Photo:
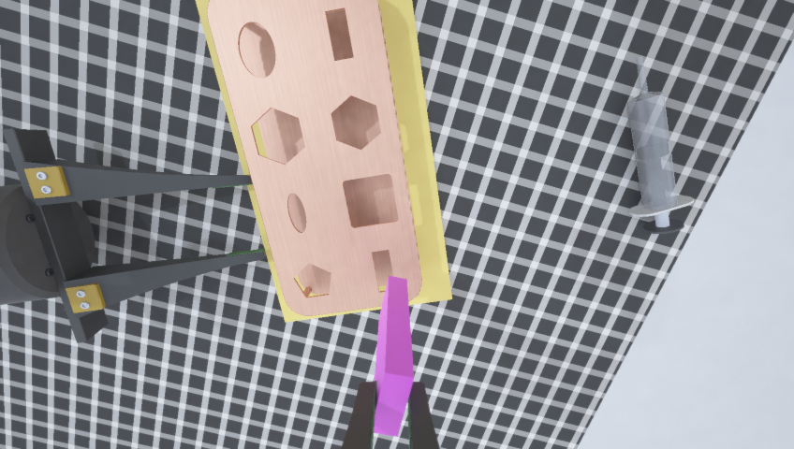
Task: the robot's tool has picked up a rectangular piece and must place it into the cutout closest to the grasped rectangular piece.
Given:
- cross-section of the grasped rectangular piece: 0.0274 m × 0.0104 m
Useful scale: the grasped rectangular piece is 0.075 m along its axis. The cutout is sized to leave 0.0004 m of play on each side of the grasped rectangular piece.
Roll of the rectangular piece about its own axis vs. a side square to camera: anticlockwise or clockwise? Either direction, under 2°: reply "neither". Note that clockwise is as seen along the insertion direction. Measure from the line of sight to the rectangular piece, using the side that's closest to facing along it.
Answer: Clockwise
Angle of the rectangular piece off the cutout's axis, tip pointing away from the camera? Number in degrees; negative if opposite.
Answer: -3
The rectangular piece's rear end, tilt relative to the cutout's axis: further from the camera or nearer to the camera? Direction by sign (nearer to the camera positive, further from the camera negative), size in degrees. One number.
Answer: -3
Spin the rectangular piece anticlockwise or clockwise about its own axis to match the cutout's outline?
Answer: Anticlockwise
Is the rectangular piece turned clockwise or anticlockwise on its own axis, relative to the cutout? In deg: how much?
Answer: Clockwise, 21°
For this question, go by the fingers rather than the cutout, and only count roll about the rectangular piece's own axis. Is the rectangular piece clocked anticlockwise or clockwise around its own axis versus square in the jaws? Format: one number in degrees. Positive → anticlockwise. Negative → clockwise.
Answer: -12
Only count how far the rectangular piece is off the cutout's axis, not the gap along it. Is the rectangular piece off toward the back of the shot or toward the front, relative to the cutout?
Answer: Toward the back
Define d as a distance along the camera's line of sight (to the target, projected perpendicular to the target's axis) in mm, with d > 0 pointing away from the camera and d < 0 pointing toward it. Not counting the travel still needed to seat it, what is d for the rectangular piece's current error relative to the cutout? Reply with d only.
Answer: 4.5
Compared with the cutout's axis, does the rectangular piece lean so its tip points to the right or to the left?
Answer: Left
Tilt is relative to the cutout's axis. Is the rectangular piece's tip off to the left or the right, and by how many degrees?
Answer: The left, 2°
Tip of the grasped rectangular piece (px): [392, 298]
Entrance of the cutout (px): [383, 271]
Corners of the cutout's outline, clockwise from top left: [371, 252], [388, 249], [396, 290], [379, 292]
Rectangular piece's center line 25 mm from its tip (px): [392, 324]
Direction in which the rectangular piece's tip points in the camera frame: [-0.01, -0.31, 0.95]
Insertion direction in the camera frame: [0.02, -0.26, 0.97]
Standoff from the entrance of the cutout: 26.9 mm
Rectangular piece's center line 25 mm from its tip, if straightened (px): [391, 322]
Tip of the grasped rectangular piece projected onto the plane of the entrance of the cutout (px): [394, 279]
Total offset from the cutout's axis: 8.4 mm
